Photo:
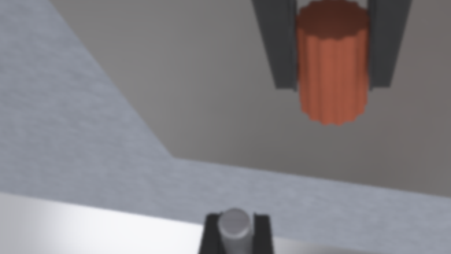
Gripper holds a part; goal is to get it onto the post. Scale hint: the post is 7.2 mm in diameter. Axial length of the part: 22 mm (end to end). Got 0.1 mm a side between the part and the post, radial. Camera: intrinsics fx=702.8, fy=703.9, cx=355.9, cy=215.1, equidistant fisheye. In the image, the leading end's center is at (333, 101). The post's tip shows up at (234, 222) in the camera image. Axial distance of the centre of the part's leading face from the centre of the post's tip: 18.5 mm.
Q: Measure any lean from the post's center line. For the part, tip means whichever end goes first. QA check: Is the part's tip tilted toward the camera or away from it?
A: The tip is tilted 17° toward the camera.
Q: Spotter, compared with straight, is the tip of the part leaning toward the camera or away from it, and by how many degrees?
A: Toward the camera, 17°
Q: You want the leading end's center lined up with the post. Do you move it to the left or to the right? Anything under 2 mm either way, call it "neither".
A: Left
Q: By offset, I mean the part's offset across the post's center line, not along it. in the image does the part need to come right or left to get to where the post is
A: left
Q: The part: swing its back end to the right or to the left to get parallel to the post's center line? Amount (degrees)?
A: 4 deg right
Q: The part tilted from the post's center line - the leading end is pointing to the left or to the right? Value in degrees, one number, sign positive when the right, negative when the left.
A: 4
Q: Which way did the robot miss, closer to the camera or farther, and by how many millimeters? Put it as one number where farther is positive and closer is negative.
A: +19.8 mm
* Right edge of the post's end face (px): (247, 222)
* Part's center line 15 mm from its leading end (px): (332, 46)
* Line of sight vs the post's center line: 20 deg
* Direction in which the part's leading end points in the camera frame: [-0.01, 0.60, 0.80]
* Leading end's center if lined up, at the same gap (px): (228, 189)
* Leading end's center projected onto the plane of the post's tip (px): (328, 141)
